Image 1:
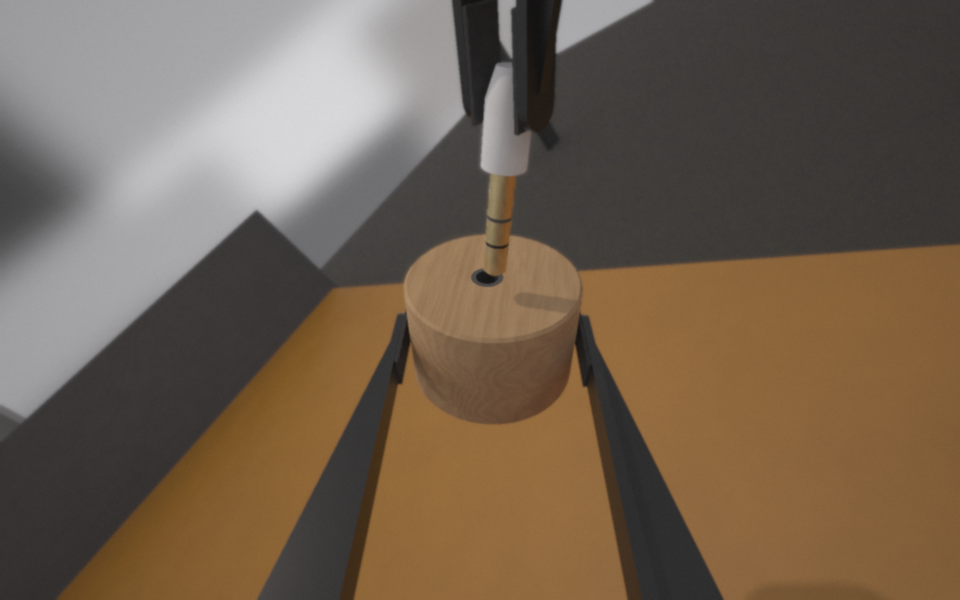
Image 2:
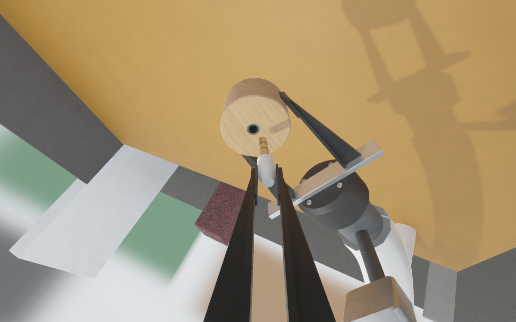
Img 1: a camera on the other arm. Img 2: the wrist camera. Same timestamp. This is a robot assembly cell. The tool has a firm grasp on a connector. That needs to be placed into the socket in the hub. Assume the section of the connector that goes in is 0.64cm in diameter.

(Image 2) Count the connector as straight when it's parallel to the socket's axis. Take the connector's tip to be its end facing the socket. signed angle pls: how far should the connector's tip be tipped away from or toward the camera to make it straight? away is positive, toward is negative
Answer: -5°
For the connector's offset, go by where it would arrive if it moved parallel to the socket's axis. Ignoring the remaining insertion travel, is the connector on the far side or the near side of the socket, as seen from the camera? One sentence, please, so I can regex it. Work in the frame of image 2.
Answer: It is on the far side.
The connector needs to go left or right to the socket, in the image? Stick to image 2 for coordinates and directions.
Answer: Left
